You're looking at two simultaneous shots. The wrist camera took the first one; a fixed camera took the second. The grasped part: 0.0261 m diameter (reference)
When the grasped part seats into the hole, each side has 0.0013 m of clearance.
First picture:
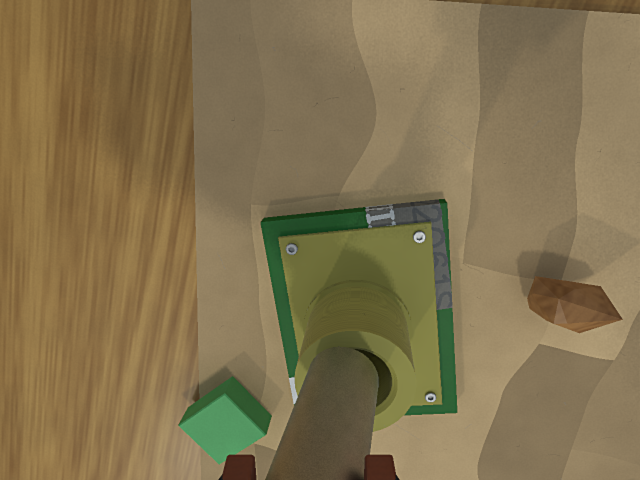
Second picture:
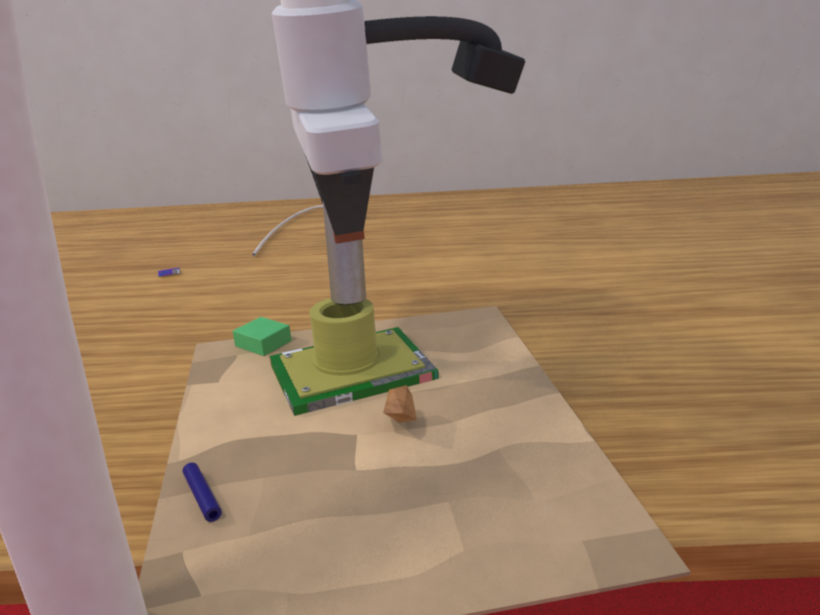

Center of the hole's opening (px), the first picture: [354, 384]
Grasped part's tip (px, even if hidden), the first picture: [343, 375]
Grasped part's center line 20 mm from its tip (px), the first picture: [335, 409]
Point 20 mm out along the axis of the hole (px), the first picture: [352, 421]
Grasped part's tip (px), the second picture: [348, 300]
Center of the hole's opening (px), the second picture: [341, 308]
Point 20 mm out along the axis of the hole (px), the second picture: [338, 283]
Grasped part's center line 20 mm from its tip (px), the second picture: [346, 274]
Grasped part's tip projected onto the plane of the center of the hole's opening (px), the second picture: [349, 305]
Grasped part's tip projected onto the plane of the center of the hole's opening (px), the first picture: [344, 369]

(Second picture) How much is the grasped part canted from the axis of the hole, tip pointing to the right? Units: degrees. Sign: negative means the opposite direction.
-1

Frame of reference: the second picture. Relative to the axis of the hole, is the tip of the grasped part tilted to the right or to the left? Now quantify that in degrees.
1 degree left

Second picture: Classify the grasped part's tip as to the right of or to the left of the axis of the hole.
Right

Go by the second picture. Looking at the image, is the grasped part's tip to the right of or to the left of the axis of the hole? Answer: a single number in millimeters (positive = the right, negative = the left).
5.9

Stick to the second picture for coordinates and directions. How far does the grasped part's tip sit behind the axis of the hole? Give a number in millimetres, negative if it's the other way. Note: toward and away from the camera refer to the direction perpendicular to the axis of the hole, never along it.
4.8

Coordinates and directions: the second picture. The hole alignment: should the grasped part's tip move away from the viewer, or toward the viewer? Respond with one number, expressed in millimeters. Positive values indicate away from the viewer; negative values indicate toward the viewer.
-4.8

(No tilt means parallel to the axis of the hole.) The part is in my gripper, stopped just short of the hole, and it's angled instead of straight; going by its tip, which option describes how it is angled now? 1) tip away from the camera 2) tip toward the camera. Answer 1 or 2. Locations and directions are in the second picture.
2

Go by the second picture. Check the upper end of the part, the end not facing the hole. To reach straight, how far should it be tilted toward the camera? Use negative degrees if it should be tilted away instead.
6°

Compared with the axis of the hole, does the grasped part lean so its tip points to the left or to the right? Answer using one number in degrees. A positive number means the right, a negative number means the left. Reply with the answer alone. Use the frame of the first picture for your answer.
5

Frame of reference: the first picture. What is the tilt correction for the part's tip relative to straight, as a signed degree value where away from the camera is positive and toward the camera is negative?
-2°
